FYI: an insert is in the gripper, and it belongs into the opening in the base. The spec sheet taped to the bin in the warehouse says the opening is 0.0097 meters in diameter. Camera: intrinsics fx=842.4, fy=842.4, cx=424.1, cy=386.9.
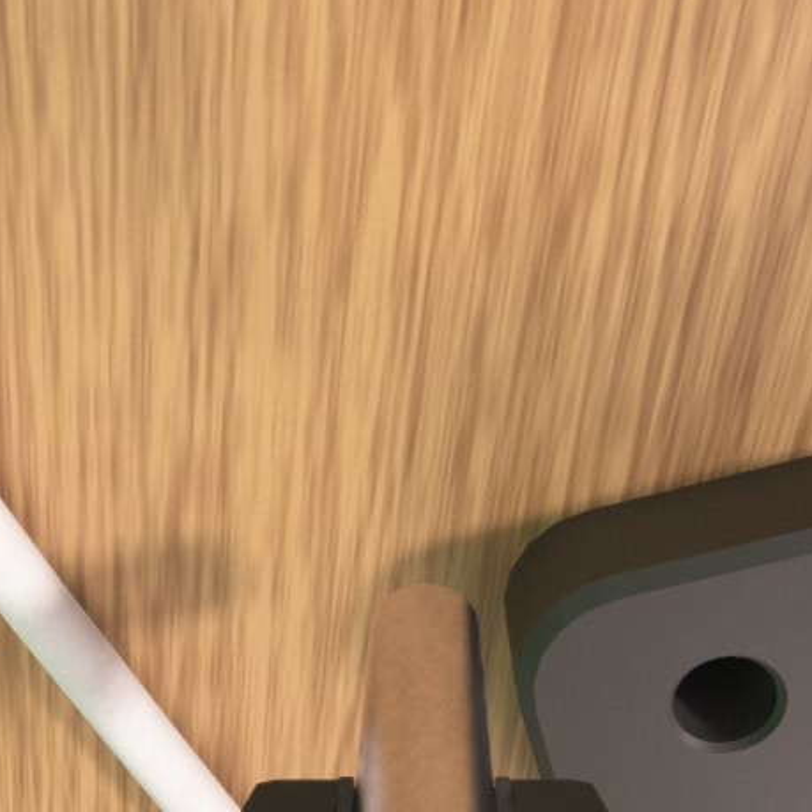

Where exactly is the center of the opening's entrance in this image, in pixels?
[727, 705]
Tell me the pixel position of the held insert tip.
[424, 629]
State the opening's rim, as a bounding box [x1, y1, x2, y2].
[674, 661, 780, 747]
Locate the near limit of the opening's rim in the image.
[718, 662]
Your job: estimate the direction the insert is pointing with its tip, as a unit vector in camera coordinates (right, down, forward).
[0.00, -0.39, 0.92]
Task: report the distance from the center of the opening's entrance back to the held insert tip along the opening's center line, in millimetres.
3.3 mm
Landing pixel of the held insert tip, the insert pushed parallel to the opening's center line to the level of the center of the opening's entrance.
[424, 607]
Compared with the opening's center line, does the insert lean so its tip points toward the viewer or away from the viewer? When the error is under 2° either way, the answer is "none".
toward
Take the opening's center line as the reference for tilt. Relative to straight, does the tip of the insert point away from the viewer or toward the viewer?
toward
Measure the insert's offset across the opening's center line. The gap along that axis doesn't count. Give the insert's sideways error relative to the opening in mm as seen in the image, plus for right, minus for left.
-23.8 mm
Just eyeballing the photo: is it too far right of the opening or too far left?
It's too far left.
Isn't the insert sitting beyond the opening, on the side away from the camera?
No
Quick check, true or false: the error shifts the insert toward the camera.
True
